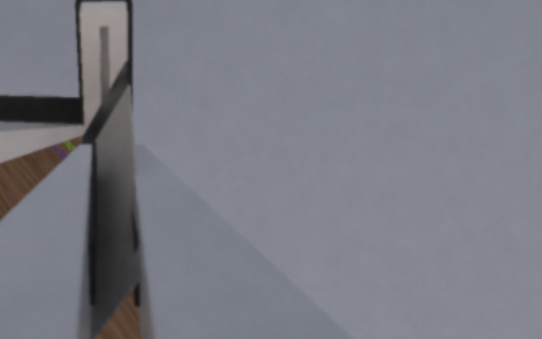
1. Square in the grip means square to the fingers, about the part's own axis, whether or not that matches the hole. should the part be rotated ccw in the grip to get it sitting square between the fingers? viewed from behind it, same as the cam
yes
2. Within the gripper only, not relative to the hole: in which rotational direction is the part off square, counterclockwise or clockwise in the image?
Clockwise
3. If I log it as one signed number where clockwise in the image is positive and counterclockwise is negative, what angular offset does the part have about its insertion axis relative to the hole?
26°
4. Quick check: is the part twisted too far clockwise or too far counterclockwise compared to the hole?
clockwise
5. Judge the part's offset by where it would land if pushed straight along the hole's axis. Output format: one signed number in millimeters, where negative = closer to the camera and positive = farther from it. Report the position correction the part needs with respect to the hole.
-6
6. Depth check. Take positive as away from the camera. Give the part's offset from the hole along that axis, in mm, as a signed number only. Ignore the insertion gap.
+6
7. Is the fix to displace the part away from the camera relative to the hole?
No
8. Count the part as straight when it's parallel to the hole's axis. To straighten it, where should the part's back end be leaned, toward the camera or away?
It should be leaned toward the camera.
